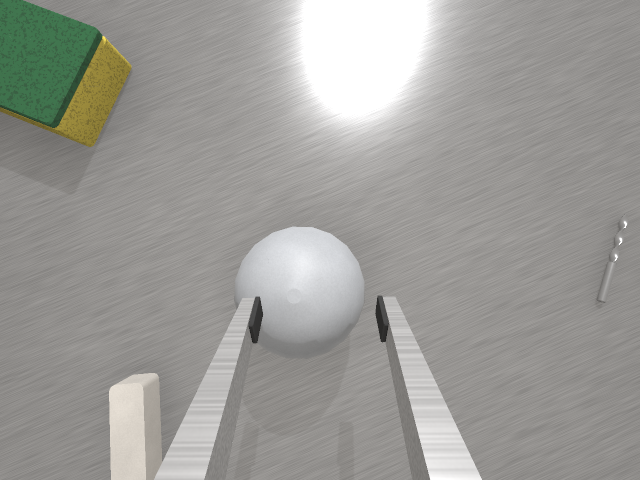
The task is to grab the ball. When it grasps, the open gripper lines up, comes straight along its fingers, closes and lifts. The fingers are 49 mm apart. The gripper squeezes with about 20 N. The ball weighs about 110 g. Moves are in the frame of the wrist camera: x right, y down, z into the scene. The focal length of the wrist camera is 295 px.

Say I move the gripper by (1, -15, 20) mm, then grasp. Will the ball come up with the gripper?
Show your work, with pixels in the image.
Open fingertips: (272, 266) and (370, 265)
Their height above the table: 54 mm
Way in: a finger hits the ball at (266, 307).
Answer: No.

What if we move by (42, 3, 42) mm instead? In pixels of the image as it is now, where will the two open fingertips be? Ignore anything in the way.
(349, 294) and (435, 293)

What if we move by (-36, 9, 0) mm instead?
(178, 326) and (292, 325)

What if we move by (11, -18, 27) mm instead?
(292, 258) and (386, 257)

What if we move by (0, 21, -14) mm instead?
(254, 368) and (383, 368)

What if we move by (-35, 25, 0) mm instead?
(179, 362) and (293, 361)

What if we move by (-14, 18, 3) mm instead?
(232, 344) and (343, 343)

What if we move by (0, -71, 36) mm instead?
(274, 162) and (363, 160)

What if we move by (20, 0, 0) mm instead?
(308, 305) and (422, 303)
